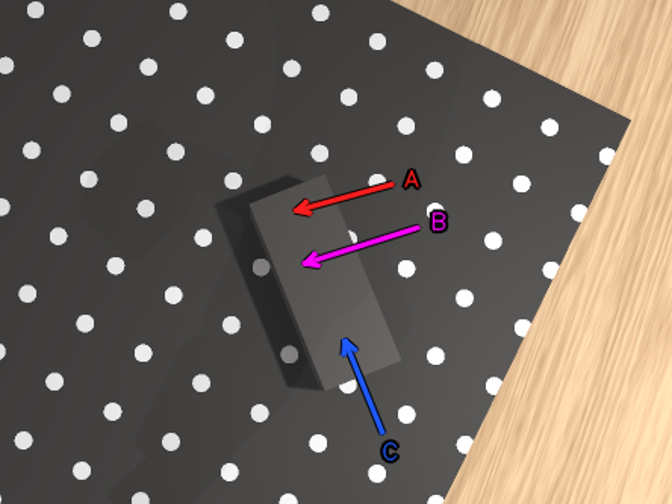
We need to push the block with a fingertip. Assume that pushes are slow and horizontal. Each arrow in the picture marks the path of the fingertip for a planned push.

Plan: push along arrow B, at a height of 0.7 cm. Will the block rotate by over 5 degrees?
Yes.
